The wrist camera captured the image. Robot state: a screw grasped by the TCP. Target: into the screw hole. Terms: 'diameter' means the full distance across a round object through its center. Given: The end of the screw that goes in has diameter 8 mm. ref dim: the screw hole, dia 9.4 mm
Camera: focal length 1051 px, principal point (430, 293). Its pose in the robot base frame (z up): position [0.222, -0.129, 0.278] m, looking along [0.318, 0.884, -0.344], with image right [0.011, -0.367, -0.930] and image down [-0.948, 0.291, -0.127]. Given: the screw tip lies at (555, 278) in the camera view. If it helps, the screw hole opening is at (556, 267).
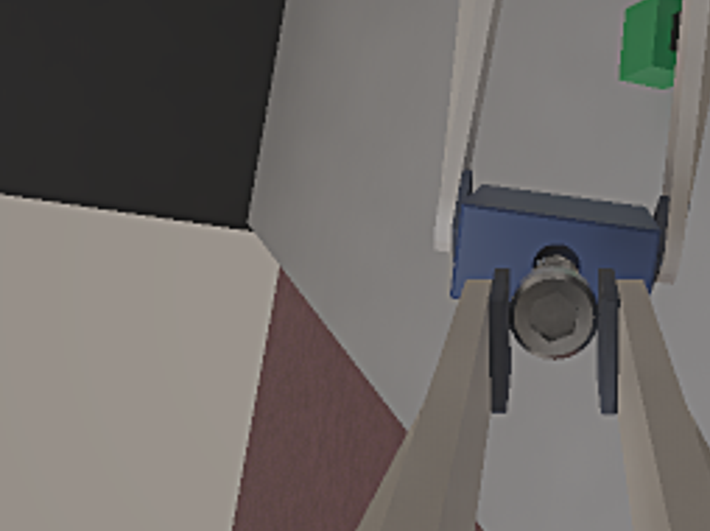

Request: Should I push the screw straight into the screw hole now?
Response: Not yet. Shift the screw 3.0 mm toward the bottom of the picture. Then guide it straight in.
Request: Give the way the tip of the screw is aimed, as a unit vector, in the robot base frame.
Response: [0.49, 0.76, -0.43]
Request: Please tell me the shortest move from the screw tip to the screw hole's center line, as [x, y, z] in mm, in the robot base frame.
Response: [-2.6, 1.5, -0.4]
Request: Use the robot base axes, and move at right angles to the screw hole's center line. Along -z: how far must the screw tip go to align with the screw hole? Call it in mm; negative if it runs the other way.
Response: 0.4
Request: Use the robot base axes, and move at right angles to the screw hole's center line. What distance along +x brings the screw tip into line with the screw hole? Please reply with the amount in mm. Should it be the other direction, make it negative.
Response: -2.6
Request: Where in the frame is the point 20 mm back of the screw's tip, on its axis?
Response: (554, 301)
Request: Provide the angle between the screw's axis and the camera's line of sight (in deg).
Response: 10
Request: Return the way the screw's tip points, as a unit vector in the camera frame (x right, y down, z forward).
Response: [0.12, -0.18, 0.98]
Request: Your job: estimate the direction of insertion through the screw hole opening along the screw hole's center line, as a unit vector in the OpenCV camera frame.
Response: [0.13, -0.18, 0.97]
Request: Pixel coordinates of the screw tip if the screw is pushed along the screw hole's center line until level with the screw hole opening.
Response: (557, 252)
